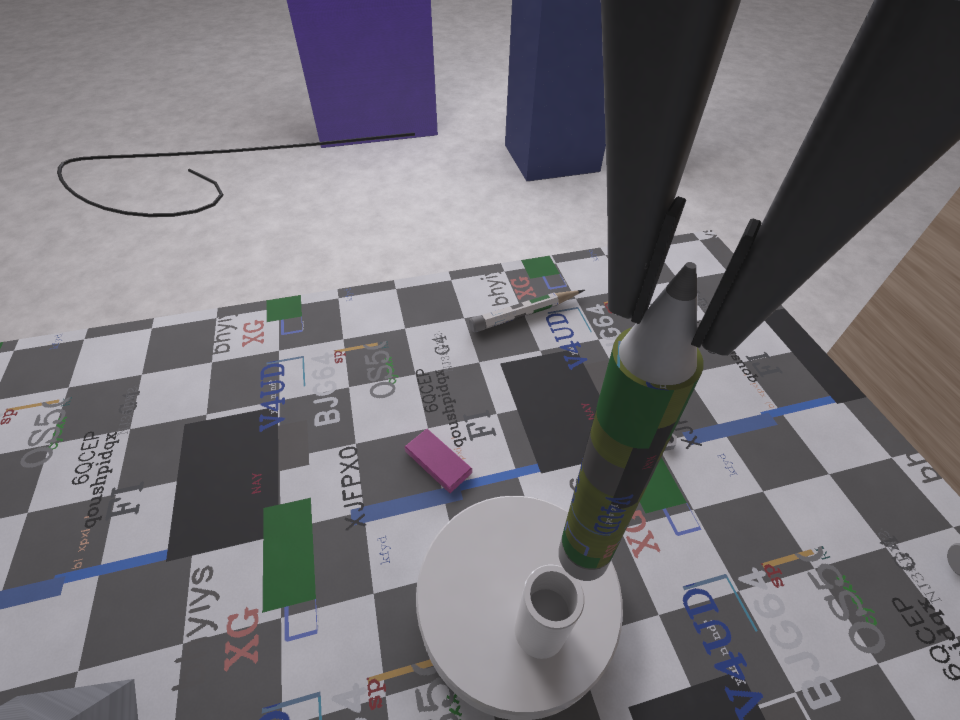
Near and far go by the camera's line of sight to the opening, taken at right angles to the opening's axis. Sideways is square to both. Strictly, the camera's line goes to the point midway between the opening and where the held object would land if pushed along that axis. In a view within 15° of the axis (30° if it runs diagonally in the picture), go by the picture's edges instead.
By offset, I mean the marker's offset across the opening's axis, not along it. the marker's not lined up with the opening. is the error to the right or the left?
to the right

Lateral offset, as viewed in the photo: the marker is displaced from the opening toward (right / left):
Right

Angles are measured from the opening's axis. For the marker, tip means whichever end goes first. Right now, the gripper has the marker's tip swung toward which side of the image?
Right

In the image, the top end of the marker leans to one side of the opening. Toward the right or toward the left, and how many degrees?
Toward the left, 2°

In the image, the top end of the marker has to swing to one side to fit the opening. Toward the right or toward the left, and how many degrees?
Toward the right, 2°

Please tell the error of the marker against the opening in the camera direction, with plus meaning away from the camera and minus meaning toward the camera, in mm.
+6 mm
